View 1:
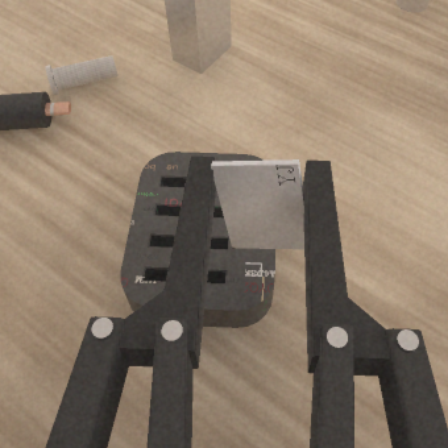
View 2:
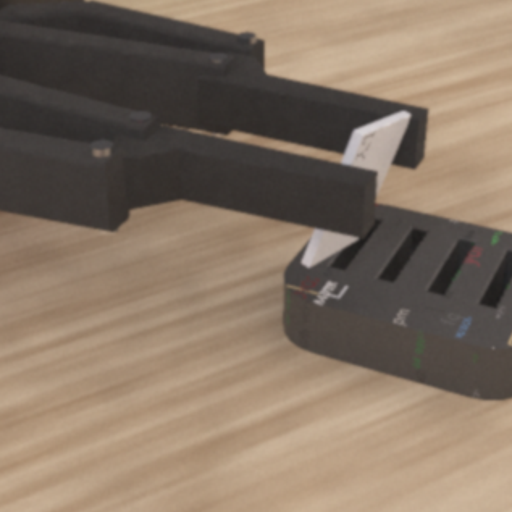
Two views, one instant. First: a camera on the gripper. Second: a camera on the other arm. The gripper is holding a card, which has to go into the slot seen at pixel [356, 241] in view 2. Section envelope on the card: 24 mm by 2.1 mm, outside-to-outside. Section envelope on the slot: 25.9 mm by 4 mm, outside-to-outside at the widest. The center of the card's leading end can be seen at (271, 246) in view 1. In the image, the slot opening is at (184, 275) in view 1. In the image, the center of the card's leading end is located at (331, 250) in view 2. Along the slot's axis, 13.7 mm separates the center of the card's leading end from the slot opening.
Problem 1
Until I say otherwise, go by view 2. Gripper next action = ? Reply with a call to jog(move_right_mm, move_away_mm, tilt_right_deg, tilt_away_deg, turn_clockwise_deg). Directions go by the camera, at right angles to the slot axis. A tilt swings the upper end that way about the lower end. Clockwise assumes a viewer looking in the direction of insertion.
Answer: jog(5.8, 26.6, -18, -5, -7)
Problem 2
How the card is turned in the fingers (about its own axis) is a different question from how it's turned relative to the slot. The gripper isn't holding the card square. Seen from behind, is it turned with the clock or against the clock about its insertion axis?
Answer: It's turned with the clock.
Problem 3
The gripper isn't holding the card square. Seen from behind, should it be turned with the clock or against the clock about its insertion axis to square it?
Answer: It should be turned against the clock.
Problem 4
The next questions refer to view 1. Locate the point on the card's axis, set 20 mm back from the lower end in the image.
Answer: (260, 196)
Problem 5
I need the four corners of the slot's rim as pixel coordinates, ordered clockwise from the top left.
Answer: (145, 268), (225, 271), (225, 282), (143, 279)
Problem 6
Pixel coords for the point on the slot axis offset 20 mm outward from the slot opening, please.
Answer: (178, 244)
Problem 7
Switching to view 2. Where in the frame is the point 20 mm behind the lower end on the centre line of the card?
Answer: (363, 172)
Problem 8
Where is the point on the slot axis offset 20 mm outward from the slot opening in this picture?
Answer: (360, 169)
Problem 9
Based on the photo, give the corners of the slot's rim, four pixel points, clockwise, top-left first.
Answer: (367, 215), (382, 219), (344, 269), (328, 265)
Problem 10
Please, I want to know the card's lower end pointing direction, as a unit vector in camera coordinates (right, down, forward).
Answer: [-0.31, 0.82, 0.48]
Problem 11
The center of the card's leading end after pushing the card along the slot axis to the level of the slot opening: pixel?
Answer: (329, 301)
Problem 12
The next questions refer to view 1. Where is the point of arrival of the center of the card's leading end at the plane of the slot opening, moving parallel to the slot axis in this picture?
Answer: (269, 267)
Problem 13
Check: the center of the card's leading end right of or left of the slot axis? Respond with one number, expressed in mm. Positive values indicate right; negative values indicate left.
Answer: 27
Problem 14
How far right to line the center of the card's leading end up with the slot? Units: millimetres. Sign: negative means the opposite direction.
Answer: -27
